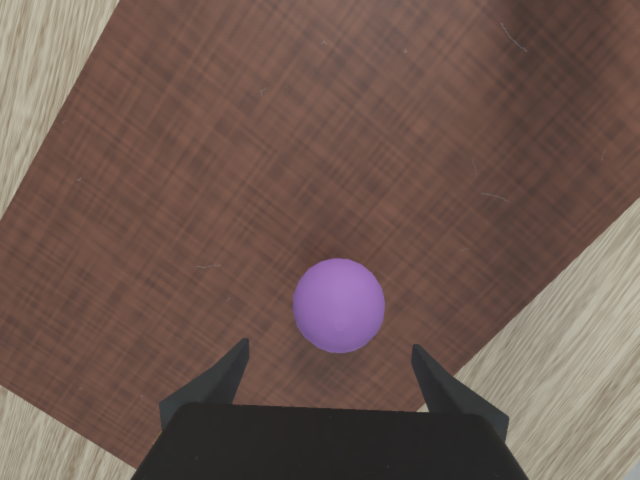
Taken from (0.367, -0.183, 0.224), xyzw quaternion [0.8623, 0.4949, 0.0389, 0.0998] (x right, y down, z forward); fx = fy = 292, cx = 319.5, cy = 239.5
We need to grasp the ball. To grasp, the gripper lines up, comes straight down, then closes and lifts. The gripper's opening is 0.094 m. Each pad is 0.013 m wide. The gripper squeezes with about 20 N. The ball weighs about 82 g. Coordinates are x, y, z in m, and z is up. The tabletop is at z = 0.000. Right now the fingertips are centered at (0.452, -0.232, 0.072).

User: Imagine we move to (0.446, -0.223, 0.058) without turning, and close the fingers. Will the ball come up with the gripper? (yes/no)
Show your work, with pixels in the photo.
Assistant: Open fingertips: (261, 321) and (414, 326)
Their height above the table: 0.058 m
Way in: clear.
The fingers overlap it by 0.006 m from their tips.
They meet a corner or a slope.
That's too steep for friction to hold.
Answer: no
